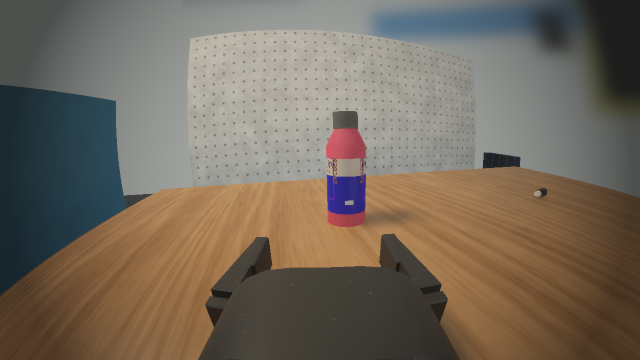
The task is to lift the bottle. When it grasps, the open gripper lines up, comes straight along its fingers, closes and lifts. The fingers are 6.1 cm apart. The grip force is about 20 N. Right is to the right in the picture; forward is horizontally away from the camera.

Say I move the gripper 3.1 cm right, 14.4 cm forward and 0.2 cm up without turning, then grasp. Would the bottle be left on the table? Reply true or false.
false

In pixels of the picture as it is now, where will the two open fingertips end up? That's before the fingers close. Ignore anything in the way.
[322, 187] and [375, 186]

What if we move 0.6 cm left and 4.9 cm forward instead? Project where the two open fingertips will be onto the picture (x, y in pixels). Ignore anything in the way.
[276, 220] and [356, 218]

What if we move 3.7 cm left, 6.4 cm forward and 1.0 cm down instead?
[245, 224] and [316, 224]

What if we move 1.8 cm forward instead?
[276, 238] and [373, 235]
